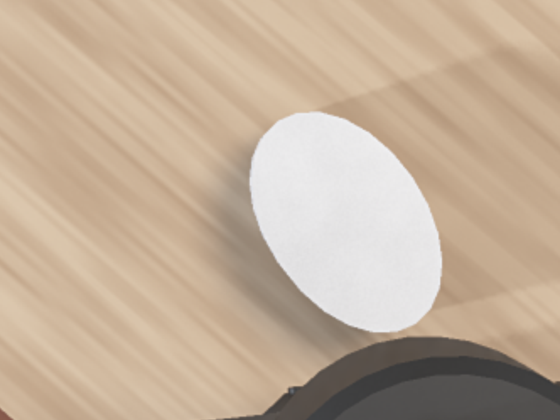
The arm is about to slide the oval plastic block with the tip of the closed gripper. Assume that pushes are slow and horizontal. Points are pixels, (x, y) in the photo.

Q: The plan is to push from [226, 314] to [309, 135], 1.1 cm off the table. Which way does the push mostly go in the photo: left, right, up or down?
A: up

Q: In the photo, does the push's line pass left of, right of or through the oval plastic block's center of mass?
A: Left of it

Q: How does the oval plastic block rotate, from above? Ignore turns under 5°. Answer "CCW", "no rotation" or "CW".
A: CW
